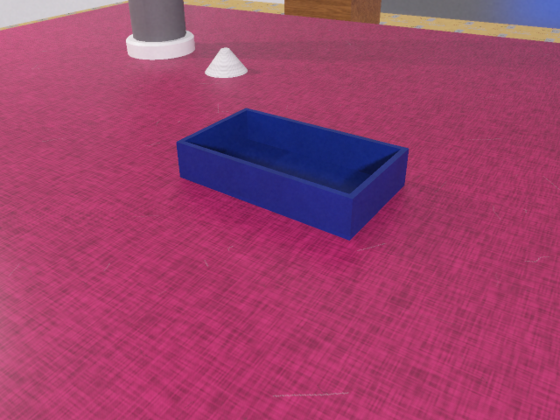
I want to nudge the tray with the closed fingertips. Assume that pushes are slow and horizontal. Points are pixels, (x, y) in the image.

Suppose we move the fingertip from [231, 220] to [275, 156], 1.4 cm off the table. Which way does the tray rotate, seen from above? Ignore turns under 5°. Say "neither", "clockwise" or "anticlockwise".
clockwise
